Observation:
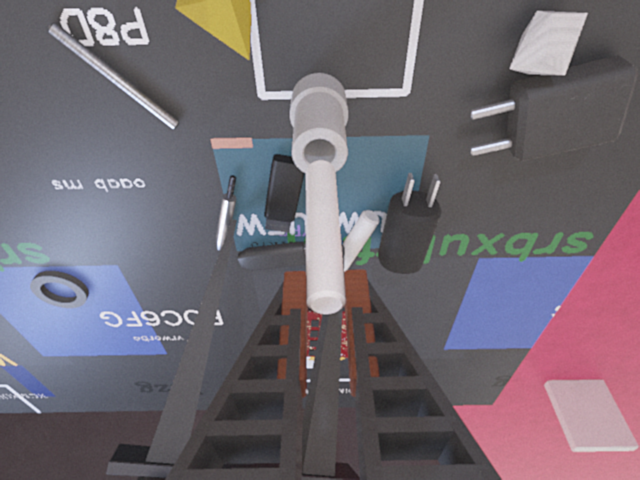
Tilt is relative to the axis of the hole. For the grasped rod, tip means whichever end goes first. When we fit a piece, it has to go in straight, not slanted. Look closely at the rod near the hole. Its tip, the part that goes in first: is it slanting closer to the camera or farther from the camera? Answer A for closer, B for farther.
A

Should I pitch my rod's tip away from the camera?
Yes.

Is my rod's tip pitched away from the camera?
No.

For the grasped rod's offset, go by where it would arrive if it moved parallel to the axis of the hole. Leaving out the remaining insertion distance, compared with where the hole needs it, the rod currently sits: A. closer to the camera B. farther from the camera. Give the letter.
B

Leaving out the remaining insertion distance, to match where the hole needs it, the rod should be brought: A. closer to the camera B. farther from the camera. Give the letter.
A

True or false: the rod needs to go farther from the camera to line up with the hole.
False
